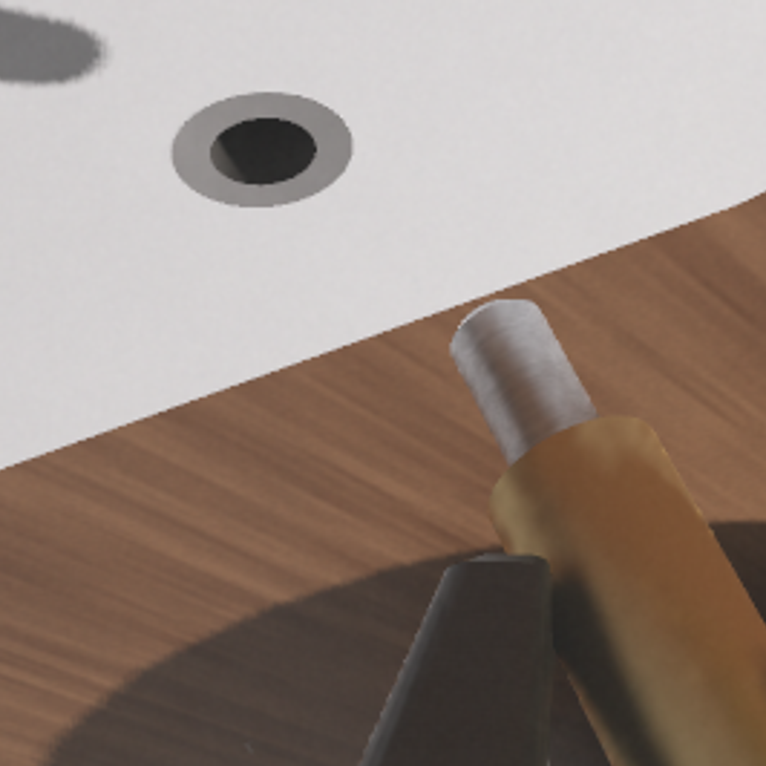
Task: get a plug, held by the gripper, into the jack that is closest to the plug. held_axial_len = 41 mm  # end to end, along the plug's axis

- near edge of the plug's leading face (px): x=489, y=302
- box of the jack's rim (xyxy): [210, 117, 316, 184]
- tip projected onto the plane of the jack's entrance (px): x=456, y=114
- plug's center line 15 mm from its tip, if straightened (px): x=530, y=562
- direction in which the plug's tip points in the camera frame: [-0.45, -0.70, 0.56]
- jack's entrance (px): x=263, y=151
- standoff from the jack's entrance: 15 mm
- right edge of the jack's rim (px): x=316, y=145
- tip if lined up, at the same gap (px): x=281, y=364
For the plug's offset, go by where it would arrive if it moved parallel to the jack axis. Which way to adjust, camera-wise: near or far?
Far.
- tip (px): x=490, y=322
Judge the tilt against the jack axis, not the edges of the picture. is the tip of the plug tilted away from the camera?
yes
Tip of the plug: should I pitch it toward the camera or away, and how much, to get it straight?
Toward, 2°
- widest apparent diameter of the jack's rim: 106 px
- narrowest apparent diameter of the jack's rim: 67 px
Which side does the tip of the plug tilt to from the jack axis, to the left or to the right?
left
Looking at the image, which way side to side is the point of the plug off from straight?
Left
